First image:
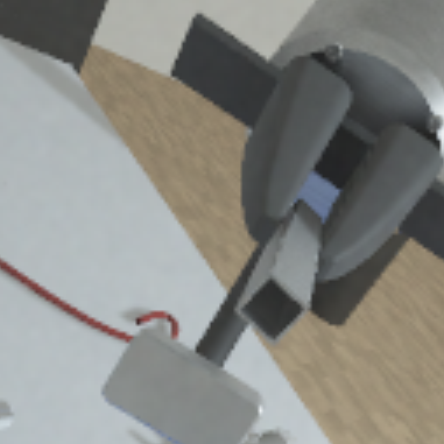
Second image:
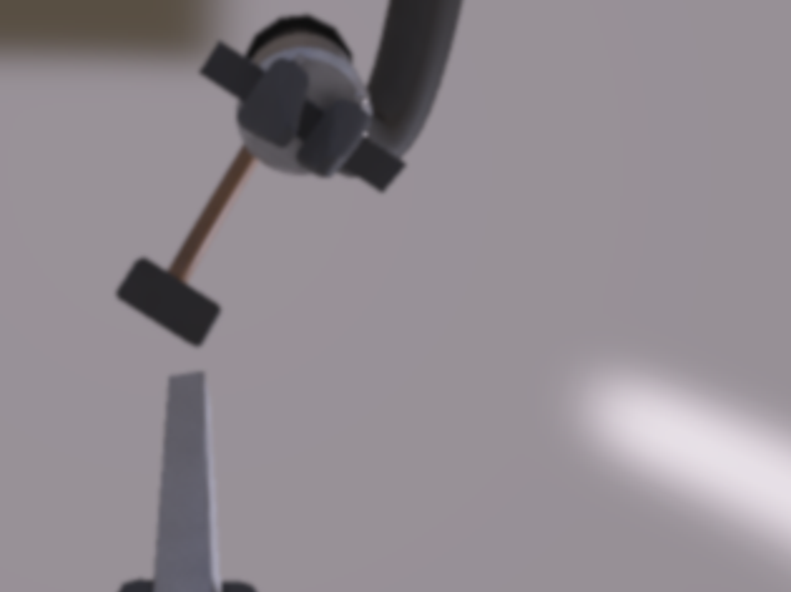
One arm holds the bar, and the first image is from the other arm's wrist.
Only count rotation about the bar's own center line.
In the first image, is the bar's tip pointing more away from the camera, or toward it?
Toward
